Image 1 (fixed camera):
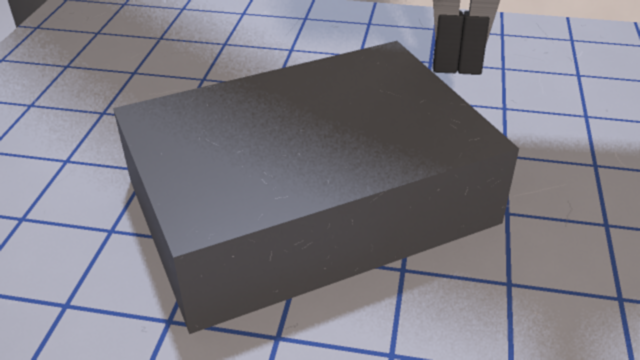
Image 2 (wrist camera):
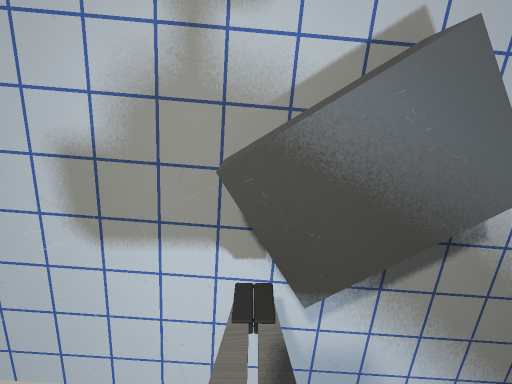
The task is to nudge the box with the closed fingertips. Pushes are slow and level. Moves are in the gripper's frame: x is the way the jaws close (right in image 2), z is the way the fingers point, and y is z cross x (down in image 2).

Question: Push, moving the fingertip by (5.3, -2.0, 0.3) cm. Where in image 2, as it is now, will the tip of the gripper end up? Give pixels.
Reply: (363, 253)

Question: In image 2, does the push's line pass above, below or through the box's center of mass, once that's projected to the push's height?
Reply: Below it

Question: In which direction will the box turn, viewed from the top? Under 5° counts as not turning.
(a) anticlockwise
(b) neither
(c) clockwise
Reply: a
